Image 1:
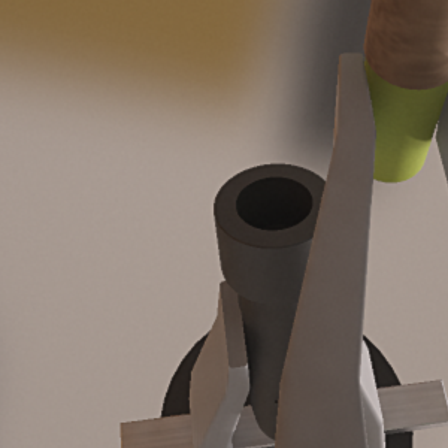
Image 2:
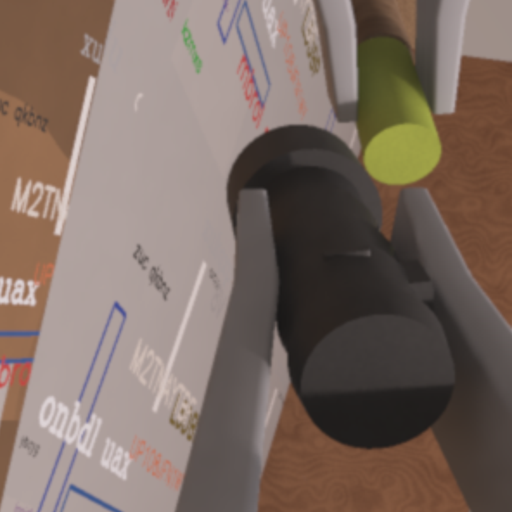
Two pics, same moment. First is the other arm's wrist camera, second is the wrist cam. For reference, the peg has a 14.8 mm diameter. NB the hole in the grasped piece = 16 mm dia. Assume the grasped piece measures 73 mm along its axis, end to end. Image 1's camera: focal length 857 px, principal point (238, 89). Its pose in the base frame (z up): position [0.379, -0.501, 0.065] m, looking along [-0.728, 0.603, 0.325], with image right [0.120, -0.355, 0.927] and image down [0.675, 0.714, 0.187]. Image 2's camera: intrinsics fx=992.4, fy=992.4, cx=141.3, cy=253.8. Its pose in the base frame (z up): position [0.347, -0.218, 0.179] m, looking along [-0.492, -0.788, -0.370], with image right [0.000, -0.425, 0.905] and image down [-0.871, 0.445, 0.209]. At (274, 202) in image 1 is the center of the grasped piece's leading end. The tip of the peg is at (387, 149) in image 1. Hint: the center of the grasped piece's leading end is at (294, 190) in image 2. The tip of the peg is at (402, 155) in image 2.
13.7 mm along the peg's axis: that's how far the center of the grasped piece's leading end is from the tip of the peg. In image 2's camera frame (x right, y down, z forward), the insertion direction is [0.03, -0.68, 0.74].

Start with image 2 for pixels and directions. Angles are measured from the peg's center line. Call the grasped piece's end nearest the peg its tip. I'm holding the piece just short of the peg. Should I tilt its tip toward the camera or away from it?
Toward the camera.

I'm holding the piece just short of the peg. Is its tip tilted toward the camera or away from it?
Away from the camera.

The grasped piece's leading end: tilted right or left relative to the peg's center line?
Left

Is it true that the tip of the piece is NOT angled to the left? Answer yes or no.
no

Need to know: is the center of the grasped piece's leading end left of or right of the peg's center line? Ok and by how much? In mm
21.1 mm left

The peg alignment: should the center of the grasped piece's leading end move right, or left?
Right

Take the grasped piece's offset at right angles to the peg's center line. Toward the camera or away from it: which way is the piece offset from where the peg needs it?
Toward

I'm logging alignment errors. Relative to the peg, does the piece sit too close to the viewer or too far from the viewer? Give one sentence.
It sits too close to the viewer.
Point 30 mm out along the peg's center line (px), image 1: (371, 215)
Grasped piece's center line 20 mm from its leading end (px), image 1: (279, 269)
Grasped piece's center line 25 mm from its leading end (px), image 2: (315, 238)
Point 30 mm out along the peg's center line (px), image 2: (431, 258)
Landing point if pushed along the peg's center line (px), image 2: (288, 146)
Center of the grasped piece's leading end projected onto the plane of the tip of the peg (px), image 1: (275, 171)
